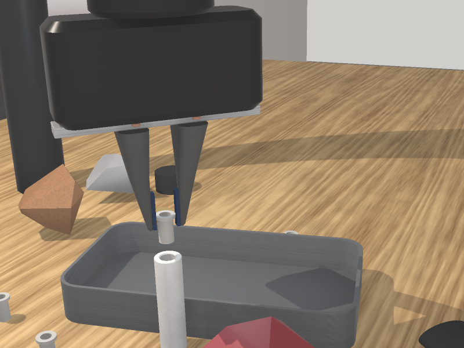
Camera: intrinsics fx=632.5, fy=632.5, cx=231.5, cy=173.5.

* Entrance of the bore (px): (167, 256)
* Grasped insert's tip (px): (166, 240)
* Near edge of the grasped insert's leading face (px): (166, 244)
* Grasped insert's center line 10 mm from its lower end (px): (165, 225)
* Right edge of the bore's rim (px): (175, 256)
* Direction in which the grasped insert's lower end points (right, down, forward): [0.03, 0.94, 0.33]
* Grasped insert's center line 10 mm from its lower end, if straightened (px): (165, 226)
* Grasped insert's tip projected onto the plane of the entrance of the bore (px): (167, 256)
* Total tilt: 0°
